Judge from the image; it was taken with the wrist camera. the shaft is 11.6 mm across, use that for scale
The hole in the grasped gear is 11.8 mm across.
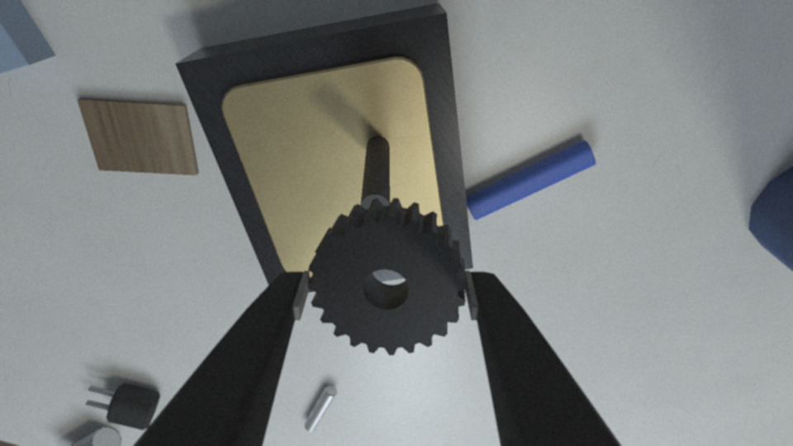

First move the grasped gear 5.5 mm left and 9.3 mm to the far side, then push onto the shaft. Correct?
Not yet. Swing the grasped gear's tail end 7° right and 9° to the far side, pivoting on its leading end. Then make that move, and slide it straight on.
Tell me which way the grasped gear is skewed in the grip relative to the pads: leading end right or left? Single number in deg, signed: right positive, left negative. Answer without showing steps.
5
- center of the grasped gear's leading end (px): (391, 266)
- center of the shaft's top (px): (375, 207)
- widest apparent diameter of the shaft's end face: 30 px
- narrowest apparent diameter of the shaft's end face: 26 px
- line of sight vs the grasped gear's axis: 28°
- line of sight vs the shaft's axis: 30°
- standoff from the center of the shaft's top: 48.9 mm
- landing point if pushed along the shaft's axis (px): (390, 186)
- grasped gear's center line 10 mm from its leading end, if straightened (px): (391, 289)
